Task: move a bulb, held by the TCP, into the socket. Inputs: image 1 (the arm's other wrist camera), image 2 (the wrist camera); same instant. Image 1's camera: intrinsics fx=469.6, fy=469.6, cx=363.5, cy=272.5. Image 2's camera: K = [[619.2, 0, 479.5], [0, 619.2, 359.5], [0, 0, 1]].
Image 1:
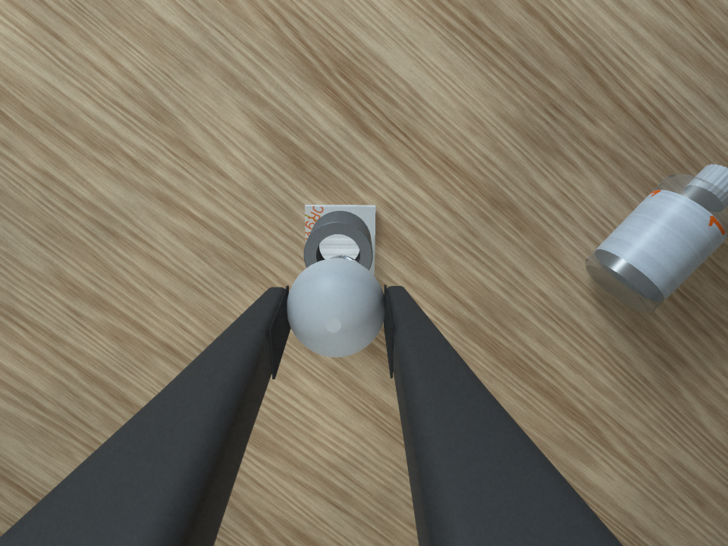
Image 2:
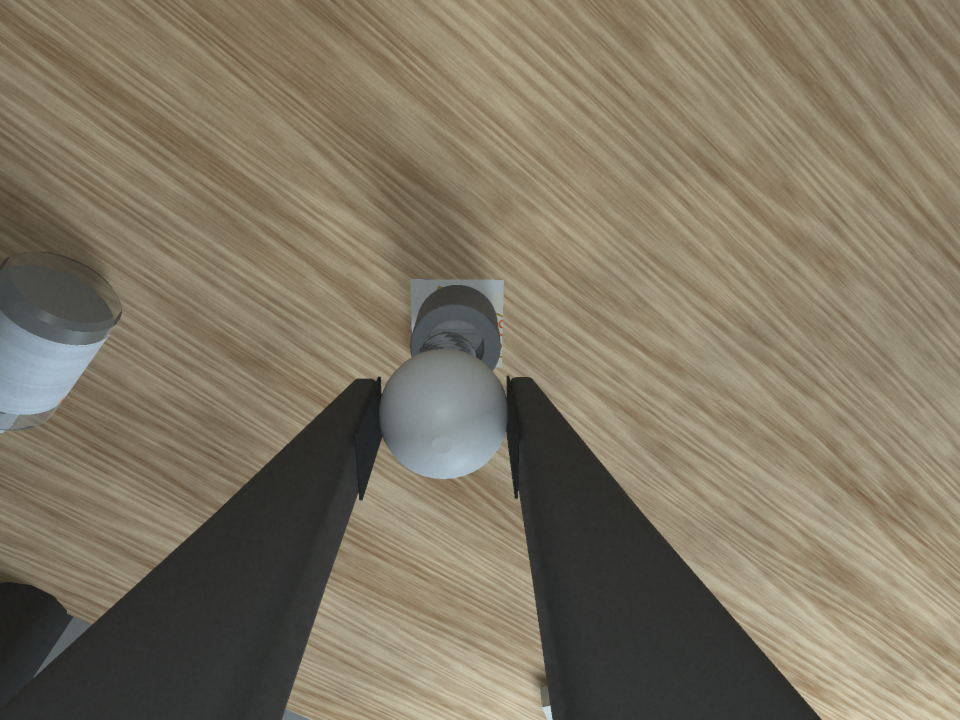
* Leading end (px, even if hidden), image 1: (341, 275)
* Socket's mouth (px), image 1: (338, 255)
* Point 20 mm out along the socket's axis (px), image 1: (336, 269)
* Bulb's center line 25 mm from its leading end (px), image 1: (338, 296)
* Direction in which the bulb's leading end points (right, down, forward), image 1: [0.00, -0.26, 0.96]
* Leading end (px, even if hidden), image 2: (447, 357)
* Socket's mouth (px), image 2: (455, 347)
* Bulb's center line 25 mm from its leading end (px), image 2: (445, 393)
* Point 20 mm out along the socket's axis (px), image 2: (454, 369)
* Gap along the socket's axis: 18.1 mm
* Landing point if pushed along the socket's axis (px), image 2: (449, 338)
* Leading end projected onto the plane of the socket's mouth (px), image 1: (343, 262)
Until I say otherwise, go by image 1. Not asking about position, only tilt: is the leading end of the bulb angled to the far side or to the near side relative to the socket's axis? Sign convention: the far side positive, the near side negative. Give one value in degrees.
2
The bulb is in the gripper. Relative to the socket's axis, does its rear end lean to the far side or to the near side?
Near side
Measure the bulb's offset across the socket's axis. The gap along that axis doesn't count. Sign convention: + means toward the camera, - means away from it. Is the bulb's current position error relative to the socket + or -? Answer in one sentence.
The error is -.
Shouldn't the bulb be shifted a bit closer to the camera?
Yes
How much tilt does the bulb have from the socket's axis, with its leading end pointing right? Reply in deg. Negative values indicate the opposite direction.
1
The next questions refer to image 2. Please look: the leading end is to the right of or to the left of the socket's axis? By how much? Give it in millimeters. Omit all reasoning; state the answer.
2.2 mm left
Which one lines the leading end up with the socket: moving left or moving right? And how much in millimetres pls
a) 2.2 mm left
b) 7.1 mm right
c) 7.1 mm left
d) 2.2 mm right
d
